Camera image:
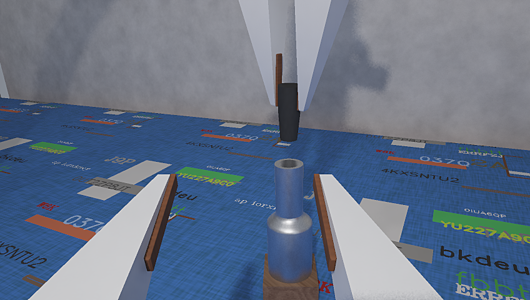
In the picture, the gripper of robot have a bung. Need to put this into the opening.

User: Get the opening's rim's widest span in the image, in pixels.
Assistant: 21 px
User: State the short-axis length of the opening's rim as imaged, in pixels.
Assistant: 8 px
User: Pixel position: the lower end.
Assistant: [288, 138]
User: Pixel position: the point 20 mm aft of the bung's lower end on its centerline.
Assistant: [289, 112]
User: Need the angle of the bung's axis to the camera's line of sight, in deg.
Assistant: 69.9 degrees
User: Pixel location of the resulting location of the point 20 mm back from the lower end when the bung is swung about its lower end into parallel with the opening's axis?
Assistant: [288, 112]
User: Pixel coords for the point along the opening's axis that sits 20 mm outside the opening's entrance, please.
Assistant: [288, 138]
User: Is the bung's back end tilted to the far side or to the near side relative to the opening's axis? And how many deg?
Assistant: Near side, 2.3 degrees
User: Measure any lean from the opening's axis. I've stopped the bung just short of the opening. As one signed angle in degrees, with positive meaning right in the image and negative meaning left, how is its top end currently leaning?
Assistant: 1.7°
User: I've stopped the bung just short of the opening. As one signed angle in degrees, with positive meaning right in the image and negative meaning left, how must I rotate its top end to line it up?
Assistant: -1.7°
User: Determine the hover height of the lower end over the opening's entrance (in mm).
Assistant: 19.5 mm
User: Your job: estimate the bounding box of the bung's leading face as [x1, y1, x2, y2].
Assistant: [280, 136, 297, 141]
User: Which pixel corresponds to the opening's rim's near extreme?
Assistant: [288, 167]
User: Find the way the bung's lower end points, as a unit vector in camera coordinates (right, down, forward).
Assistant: [0.01, 0.93, 0.37]
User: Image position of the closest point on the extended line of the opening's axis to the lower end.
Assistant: [288, 138]
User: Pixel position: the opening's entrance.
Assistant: [288, 163]
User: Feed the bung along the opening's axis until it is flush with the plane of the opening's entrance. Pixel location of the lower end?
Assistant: [288, 163]
